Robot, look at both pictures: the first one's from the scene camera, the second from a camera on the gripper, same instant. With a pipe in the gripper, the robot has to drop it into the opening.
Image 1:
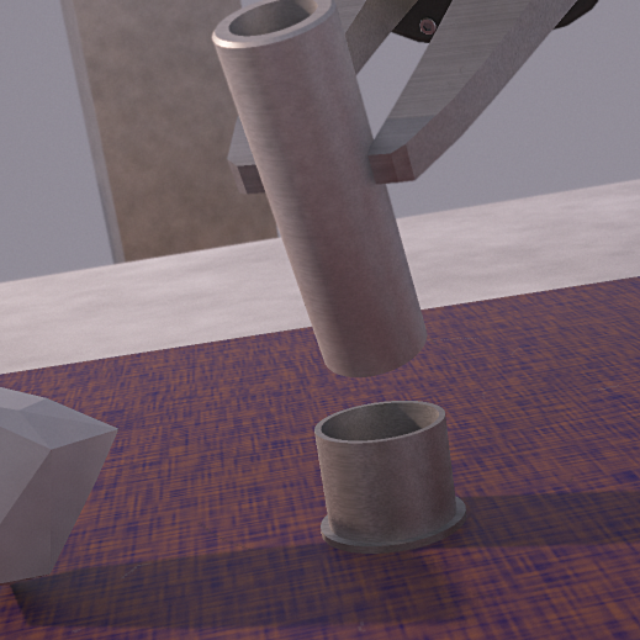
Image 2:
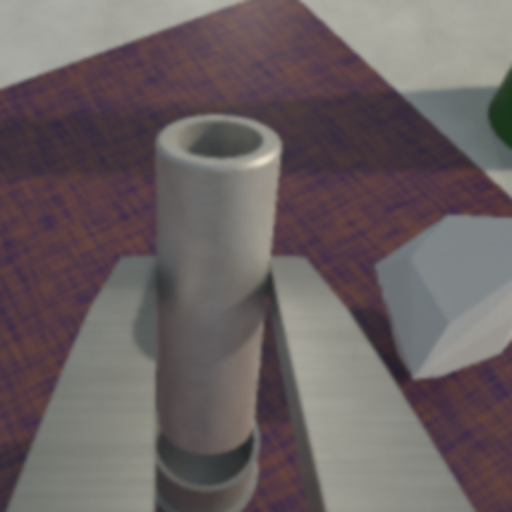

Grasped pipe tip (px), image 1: (375, 344)
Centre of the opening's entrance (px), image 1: (380, 420)
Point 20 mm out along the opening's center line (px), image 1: (367, 333)
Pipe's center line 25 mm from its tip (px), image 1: (344, 246)
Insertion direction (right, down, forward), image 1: [0.11, 0.94, 0.32]
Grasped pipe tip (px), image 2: (205, 417)
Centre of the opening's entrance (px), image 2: (204, 436)
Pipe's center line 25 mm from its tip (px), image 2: (209, 338)
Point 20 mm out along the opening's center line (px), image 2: (208, 405)
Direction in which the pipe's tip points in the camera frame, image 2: [0.01, 0.82, 0.58]
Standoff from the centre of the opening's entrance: 16.9 mm
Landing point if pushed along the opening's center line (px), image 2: (202, 443)
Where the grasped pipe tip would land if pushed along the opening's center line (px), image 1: (385, 418)

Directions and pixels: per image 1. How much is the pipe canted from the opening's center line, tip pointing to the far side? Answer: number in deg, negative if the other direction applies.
19

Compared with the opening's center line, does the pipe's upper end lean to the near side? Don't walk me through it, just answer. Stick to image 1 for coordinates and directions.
Yes

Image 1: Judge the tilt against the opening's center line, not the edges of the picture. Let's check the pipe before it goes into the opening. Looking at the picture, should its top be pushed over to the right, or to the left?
Right

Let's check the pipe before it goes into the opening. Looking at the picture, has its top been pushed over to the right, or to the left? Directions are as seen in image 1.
Left

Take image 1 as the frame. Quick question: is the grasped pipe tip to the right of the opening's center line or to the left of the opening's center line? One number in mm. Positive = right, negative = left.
1.2

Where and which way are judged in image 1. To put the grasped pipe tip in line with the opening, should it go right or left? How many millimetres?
1.2 mm left

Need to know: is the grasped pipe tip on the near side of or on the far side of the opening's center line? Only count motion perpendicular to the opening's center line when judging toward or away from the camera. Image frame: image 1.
Far side
